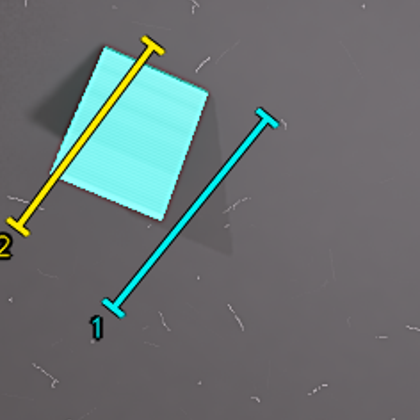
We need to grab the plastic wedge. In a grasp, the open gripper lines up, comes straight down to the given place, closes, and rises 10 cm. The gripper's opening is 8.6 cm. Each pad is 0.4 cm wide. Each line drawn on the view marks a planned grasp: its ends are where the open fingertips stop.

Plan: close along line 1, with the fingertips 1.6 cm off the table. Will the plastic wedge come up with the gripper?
No.
